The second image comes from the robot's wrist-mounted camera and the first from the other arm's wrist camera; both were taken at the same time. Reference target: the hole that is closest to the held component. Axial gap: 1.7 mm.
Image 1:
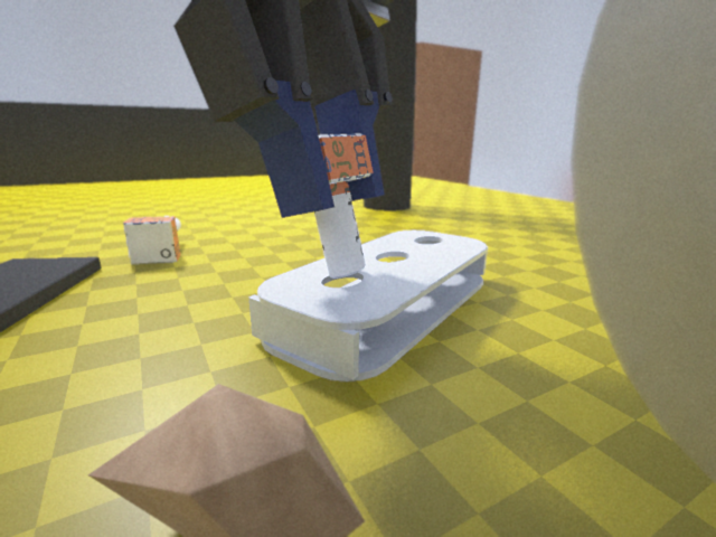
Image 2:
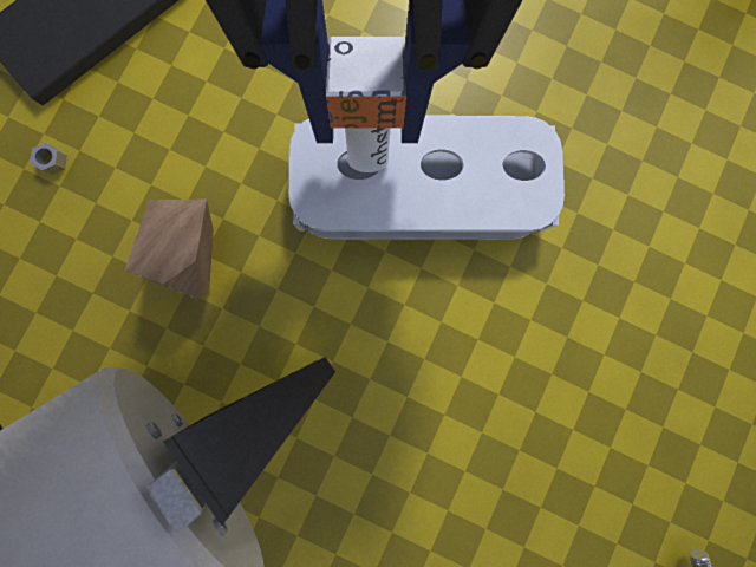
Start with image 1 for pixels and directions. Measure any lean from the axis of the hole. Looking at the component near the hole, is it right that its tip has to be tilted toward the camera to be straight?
No

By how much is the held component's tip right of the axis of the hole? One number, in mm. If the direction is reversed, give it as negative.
2

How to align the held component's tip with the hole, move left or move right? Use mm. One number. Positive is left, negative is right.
2

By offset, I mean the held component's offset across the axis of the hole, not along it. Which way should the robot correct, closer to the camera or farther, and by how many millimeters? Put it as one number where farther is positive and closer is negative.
-4 mm

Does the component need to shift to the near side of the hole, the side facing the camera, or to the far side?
near

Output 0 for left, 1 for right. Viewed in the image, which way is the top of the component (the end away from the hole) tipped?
0
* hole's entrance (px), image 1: (342, 279)
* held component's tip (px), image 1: (348, 272)
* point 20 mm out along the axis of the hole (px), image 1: (342, 232)
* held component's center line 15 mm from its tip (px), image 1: (340, 237)
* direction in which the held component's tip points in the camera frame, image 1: [0.22, 0.96, 0.19]
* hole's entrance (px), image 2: (358, 164)
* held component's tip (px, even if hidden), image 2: (368, 161)
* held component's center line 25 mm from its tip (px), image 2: (367, 124)
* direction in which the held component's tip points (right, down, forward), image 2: [0.00, 0.34, 0.94]
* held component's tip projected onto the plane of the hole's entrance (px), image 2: (368, 163)
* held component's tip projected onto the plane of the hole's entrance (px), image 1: (348, 276)
